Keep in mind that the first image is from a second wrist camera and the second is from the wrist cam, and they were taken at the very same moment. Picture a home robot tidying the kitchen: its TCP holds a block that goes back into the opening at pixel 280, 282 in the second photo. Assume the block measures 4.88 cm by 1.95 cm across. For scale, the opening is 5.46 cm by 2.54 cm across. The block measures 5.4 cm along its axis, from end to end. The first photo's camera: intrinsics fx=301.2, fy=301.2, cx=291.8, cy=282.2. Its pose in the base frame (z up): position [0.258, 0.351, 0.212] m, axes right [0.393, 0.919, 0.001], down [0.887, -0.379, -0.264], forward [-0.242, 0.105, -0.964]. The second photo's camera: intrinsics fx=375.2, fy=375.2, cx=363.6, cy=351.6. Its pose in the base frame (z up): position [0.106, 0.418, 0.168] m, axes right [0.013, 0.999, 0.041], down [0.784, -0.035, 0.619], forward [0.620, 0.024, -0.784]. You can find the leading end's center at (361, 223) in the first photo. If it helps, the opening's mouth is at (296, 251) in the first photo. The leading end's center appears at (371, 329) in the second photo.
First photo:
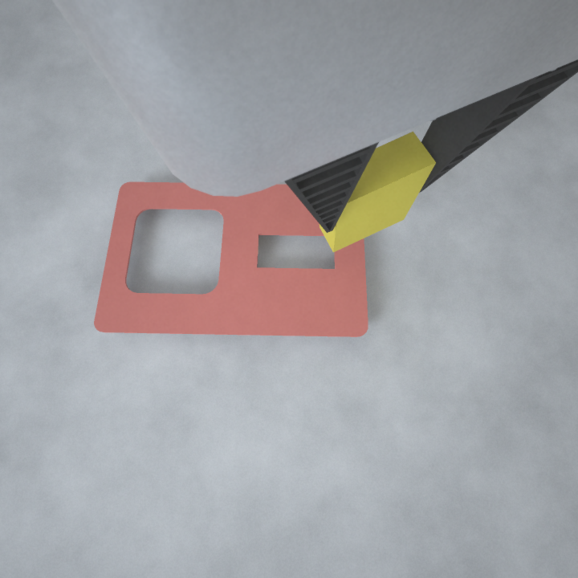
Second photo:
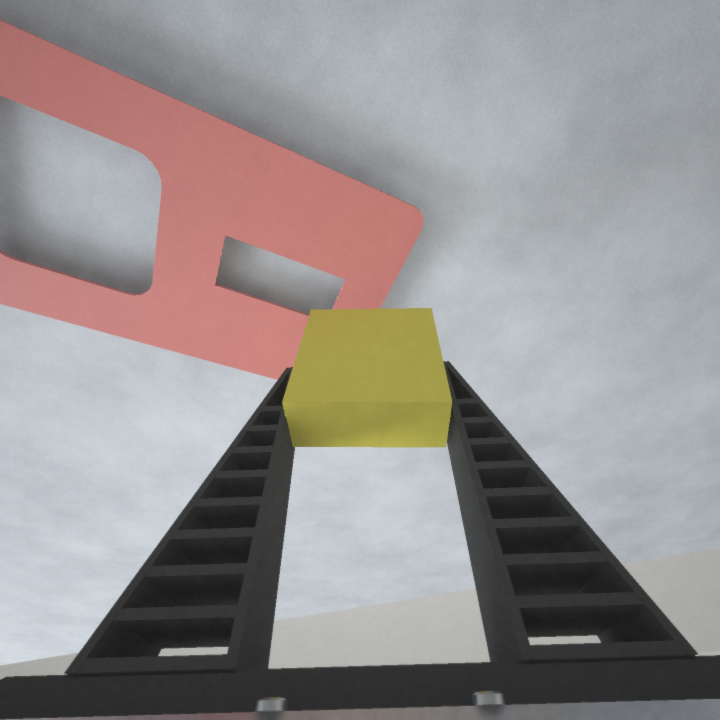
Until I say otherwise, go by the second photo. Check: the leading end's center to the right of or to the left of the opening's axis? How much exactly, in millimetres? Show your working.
Leading end at (371, 329), opening at (280, 282)
Gap along the axis ≈ 27.7 mm
Pushed straight in, it lands at (368, 295)
Its miss has a component of 88.5 px right
Scale that way ≈ 2.15 px/mm
Offset = 88.5 / 2.15 = 41.2 mm
Answer: 41.2 mm right

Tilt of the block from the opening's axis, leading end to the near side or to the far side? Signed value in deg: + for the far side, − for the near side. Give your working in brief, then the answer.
If it were straight, the block would be seen about 35° from end-on
It's seen about 32° from end-on
Its rear end leans 35 - 32 = 3° to the near side, so its leading end points to the far side
Answer: +3

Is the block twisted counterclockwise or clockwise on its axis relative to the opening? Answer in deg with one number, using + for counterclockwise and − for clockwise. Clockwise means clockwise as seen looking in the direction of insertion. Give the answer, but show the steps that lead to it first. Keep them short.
Across its leading end, its midline runs from (313, 329) to (430, 328)
Matched to the opening, that would run from (316, 307) to (422, 349)
So it's rolled about 26° counterclockwise
Answer: +26

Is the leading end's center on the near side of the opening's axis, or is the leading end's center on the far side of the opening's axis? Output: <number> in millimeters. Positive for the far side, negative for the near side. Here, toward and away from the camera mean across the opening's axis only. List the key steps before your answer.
The second photo: leading end at (371, 329), opening at (280, 282)
The first photo: leading end at (361, 223), opening at (296, 251)
Let g be the gap along the axis, d the offset away from the second photo's camera, and s the offset to the right in the second photo
s ≈ 41.2 mm
In the second photo it looks 7.2 mm out along the axis: 0.49 g + 0.85 d - 0.2 s = 7.2
In the first photo it looks 18.9 mm out along the axis: 0.36 g - 0.89 d + 0.27 s = 18.9
Solving: g = 27.4 mm, d = 2.4 mm
Answer: +2.4

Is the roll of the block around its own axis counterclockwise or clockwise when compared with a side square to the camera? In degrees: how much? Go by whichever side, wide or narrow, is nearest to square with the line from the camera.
4° counterclockwise
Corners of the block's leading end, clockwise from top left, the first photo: (319, 226), (388, 195), (403, 219), (333, 252)
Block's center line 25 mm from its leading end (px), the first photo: (367, 202)
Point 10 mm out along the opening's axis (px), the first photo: (296, 245)
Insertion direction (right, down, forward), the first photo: [0.00, 0.26, 0.96]
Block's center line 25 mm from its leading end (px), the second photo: (369, 365)
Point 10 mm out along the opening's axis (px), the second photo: (277, 293)
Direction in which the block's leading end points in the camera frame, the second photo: [0.04, -0.59, 0.81]
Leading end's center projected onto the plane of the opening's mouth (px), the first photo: (352, 240)

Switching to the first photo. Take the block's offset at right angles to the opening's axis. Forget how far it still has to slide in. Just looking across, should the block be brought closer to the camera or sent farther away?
closer

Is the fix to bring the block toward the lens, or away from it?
Toward the lens, 18.7 mm.
